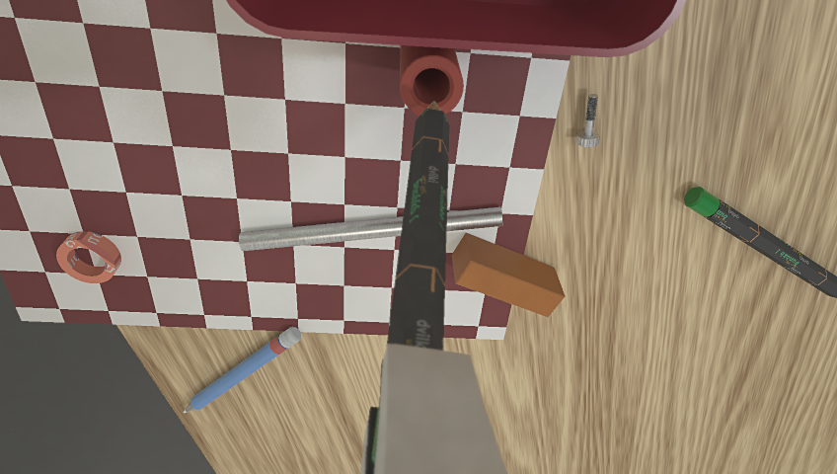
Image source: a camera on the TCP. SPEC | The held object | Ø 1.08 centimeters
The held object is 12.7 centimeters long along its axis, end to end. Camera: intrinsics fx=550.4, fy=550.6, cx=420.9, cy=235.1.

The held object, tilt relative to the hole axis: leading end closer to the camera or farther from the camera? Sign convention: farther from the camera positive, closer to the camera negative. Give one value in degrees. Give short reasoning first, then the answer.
Leading end at (434, 102)
50 mm back along its center line: (427, 187)
If it were straight, that would be at (443, 174)
The difference has a component of 11.0 px farther from the camera
At about 3.36 px/mm, that's 11.0 / 3.36 = 3.3 mm
Its back end leans asin(3.3 / 50) = 4° that way, so its leading end points closer to the camera
=> -4
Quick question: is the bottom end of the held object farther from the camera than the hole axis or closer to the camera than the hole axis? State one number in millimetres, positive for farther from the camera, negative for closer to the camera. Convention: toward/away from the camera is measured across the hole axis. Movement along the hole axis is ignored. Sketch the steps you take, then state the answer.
Leading end at (434, 102), hole at (431, 87)
Gap along the axis ≈ 2.5 mm
Pushed straight in, it lands at (433, 99)
Its miss has a component of 12.3 px farther from the camera
Scale that way ≈ 2.88 px/mm
Offset = 12.3 / 2.88 = 4.3 mm
=> 4.3
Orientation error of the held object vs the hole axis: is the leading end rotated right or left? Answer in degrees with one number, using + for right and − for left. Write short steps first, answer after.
Leading end at (434, 102)
50 mm back along its center line: (427, 187)
If it were straight, that would be at (443, 174)
The difference has a component of 17.6 px left
At about 3.83 px/mm, that's 17.6 / 3.83 = 4.6 mm
Its back end leans asin(4.6 / 50) = 5° that way, so its leading end points right
=> 5
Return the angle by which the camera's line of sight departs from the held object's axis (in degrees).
26
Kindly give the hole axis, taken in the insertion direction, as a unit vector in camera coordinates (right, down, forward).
[-0.03, -0.57, 0.82]
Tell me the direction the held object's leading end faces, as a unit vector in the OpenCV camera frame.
[0.05, -0.63, 0.77]
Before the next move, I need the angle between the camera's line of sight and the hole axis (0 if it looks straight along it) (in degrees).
20
